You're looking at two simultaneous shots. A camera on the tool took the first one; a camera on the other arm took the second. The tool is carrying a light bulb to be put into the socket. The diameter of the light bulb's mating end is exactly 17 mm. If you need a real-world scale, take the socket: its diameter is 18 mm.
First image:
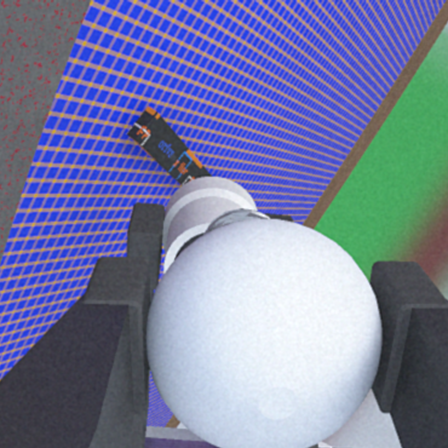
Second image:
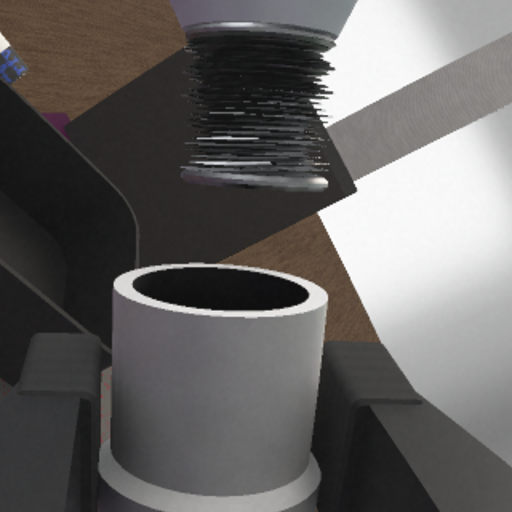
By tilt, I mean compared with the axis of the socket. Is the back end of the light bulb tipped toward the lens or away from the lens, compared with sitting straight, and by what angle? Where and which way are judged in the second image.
Away from the lens, 3°
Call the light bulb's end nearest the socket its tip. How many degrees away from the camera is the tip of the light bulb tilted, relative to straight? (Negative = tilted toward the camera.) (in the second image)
-3°
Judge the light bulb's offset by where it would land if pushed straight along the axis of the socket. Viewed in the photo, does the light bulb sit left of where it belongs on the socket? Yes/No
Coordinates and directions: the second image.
No
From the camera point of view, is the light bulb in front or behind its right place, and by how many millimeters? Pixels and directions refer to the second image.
Behind, 10.1 mm
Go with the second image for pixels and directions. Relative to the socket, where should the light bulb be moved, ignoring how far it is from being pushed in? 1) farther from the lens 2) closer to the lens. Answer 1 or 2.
2
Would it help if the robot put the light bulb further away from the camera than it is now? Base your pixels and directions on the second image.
No
